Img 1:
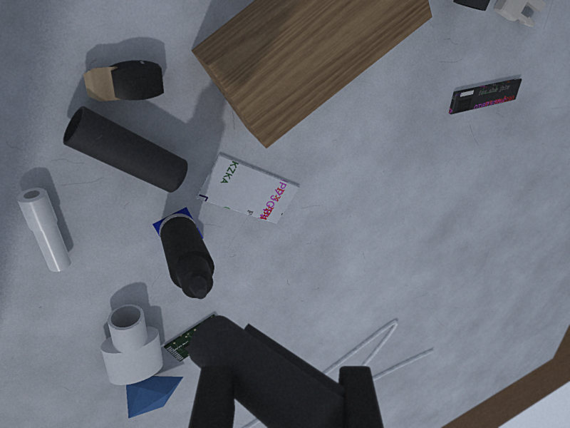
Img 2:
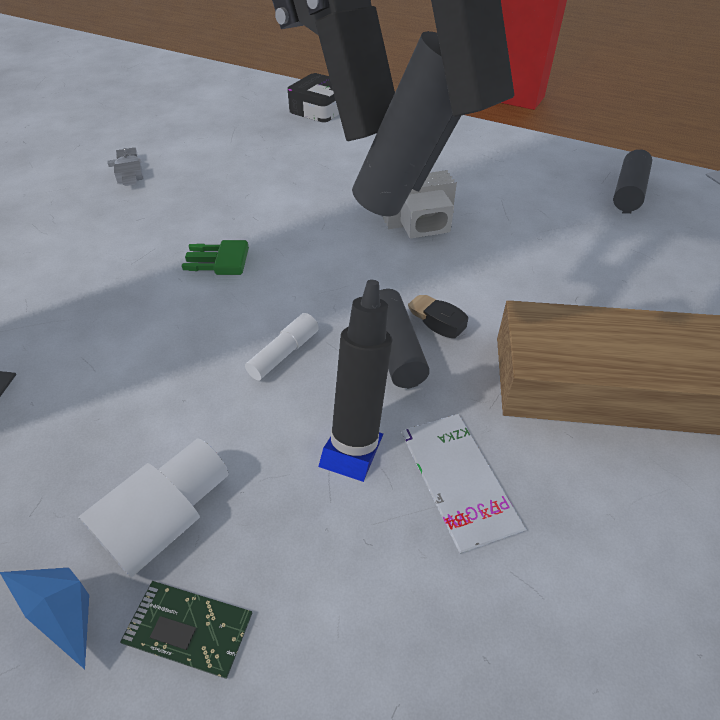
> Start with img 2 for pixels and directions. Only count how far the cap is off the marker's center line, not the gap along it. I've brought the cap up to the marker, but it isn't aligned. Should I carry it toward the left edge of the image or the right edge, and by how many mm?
The right edge, 2.2 mm
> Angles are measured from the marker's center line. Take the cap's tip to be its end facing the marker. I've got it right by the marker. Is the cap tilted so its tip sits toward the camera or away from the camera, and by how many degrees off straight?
Tip away from the camera, 16°
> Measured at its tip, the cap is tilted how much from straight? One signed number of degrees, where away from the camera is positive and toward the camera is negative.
+16°
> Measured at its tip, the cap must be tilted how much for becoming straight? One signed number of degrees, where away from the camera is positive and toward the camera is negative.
-16°
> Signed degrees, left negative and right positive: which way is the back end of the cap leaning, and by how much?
+18°
